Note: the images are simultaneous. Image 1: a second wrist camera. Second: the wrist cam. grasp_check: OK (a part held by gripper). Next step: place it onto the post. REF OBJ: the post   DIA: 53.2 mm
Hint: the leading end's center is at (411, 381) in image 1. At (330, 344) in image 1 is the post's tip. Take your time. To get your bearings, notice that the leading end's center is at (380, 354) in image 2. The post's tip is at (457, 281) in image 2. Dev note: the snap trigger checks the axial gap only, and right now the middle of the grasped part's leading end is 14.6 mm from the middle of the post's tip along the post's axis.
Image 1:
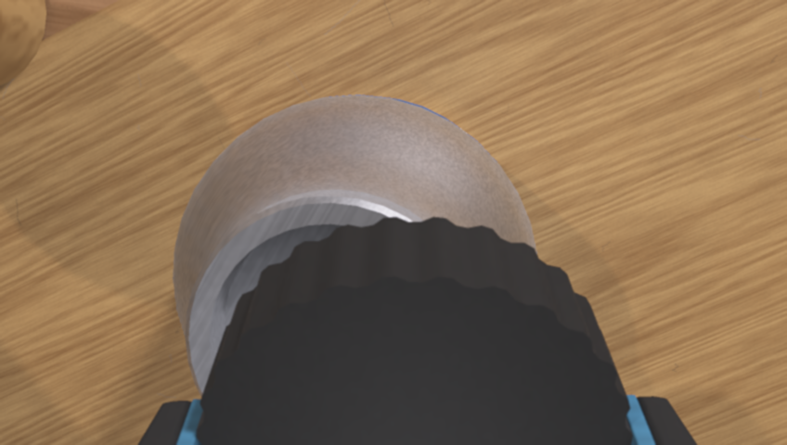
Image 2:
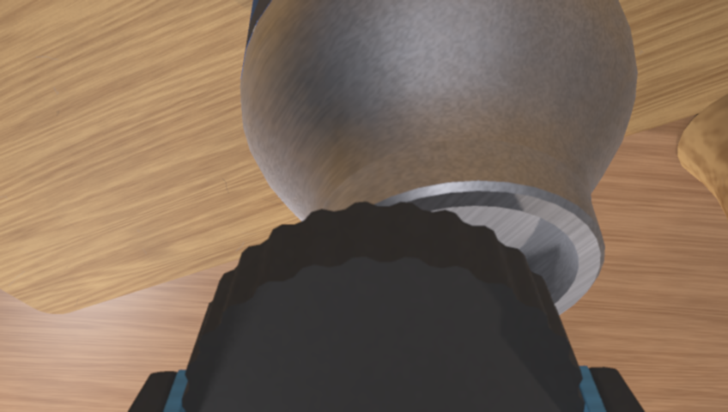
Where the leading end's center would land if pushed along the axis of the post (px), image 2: (377, 281)
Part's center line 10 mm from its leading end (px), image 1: (412, 430)
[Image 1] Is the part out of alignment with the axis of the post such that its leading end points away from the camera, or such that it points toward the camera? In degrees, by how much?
Toward, 20°
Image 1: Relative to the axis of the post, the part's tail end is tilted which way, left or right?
Right
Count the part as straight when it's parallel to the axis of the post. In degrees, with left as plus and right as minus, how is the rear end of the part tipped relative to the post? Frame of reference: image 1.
-6°
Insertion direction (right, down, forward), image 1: [0.05, -0.17, 0.98]
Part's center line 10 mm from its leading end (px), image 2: (381, 399)
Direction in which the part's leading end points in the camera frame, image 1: [0.02, -0.50, 0.87]
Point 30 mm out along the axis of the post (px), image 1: (300, 420)
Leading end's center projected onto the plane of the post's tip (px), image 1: (413, 349)
